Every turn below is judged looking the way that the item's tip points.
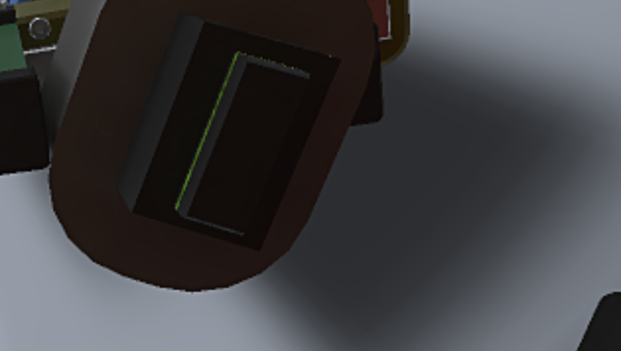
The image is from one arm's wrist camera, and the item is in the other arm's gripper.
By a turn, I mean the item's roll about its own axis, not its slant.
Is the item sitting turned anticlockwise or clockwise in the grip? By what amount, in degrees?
Anticlockwise, 26°
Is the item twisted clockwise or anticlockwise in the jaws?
Anticlockwise
